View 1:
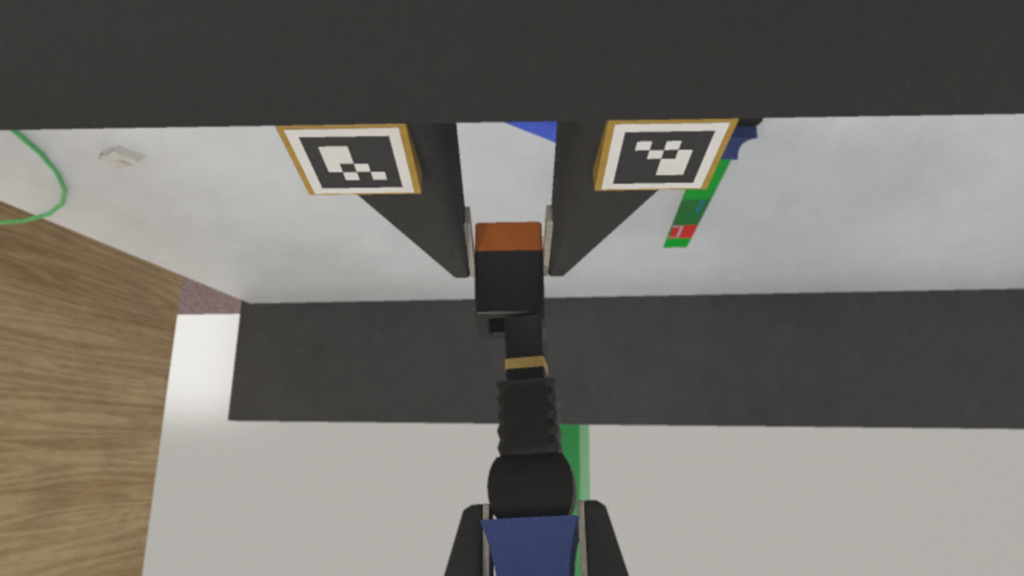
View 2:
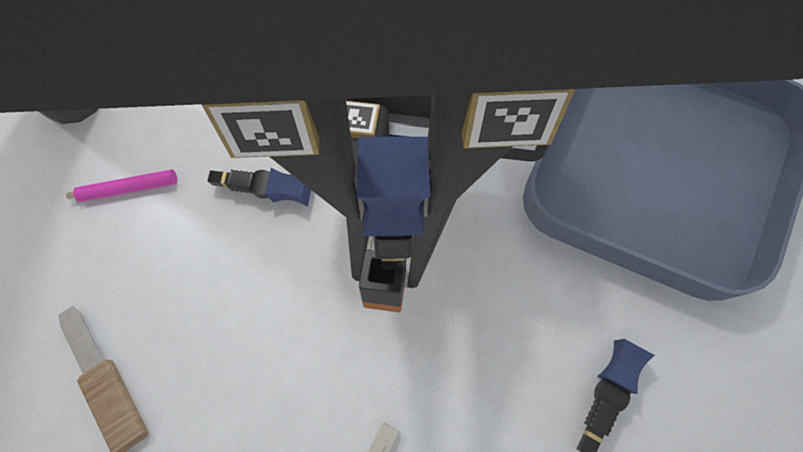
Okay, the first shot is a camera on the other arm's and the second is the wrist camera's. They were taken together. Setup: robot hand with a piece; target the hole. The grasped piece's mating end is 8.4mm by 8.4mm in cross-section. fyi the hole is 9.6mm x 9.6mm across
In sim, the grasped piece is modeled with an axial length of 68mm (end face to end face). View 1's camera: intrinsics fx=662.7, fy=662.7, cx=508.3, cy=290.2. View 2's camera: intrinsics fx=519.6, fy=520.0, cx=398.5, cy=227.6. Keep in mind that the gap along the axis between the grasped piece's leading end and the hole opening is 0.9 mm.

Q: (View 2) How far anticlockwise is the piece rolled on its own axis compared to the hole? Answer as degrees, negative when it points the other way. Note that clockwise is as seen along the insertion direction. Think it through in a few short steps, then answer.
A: Across its tip, its midline runs from (382, 259) to (403, 259)
Matched to the hole, that would run from (383, 258) to (403, 261)
So it's rolled about 9° anticlockwise
Answer: 9

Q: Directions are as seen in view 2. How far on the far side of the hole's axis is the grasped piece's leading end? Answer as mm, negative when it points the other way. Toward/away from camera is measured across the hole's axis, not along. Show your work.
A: View 2: tip at (393, 259), hole at (382, 270)
View 1: tip at (524, 322), hole at (509, 326)
Let g be the gap along the axis, d the offset away from view 2's camera, and s the offset to the right in view 2
s ≈ 4.3 mm
In view 2 it looks 3.8 mm out along the axis: 0.38 g + 0.93 d - 0.03 s = 3.8
In view 1 it looks -0.9 mm out along the axis: 0.93 g - 0.37 d - 0.08 s = -0.9
Solving: g = 0.9 mm, d = 3.8 mm
Answer: 3.8

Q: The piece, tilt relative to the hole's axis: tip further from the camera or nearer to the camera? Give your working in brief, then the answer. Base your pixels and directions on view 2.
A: If it were straight, the piece would be seen about 23° from end-on
It's seen about 21° from end-on
Its rear end leans 23 - 21 = 2° nearer to the camera, so its tip points further from the camera
Answer: further

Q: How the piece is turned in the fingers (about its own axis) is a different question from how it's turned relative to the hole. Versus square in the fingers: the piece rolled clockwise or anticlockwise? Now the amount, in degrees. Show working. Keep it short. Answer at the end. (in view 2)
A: Across its tip, its midline runs from (382, 259) to (403, 259)
Square in the fingers, that would run from (382, 260) to (403, 259)
So it's rolled about 1° clockwise
Answer: 1° clockwise

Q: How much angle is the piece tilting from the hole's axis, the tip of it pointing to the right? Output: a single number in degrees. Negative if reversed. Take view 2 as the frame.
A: -1
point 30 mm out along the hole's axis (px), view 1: (512, 454)
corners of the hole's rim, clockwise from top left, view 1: (489, 319), (530, 318), (529, 333), (490, 334)
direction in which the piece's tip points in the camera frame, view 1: [-0.03, -0.91, 0.40]
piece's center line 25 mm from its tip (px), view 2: (393, 232)
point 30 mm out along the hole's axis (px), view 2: (379, 236)
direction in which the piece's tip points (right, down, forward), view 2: [-0.01, 0.42, 0.91]
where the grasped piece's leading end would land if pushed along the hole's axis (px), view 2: (393, 260)
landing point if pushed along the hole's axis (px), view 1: (524, 318)
